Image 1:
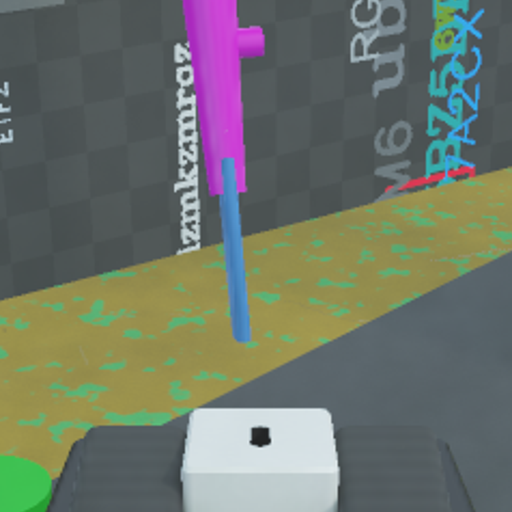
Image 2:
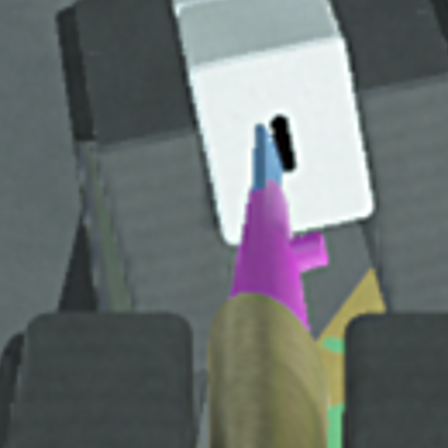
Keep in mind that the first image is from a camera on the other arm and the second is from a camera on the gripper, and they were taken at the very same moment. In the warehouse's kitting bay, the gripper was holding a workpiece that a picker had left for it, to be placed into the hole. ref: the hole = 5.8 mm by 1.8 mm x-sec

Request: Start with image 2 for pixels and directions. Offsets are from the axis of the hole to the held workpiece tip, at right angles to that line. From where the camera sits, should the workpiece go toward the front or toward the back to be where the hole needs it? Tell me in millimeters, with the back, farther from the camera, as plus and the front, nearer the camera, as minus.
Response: +3.6 mm
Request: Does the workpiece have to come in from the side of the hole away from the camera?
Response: No
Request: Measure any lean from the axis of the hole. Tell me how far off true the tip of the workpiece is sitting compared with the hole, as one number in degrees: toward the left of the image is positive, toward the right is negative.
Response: -5°
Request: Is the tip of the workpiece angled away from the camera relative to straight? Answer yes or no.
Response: yes
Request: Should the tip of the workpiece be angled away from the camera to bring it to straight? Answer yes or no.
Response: no
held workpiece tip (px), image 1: (241, 339)
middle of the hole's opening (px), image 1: (260, 436)
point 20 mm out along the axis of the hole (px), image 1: (260, 209)
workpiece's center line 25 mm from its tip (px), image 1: (213, 46)
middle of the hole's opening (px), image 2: (283, 144)
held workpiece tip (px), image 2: (267, 150)
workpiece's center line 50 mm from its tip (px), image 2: (268, 409)
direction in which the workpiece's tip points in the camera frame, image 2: [-0.02, -0.40, 0.91]
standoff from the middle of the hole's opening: 7.9 mm
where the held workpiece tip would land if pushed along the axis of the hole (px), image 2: (257, 111)
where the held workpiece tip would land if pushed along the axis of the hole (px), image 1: (242, 423)
